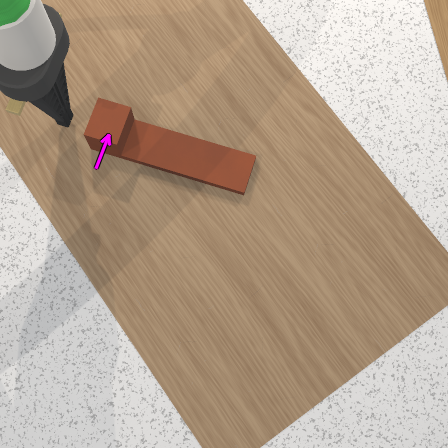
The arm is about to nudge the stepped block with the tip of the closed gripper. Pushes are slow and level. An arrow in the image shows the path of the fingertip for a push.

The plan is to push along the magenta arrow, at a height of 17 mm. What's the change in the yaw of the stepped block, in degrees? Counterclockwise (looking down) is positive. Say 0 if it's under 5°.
-15

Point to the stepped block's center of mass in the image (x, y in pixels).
[147, 142]
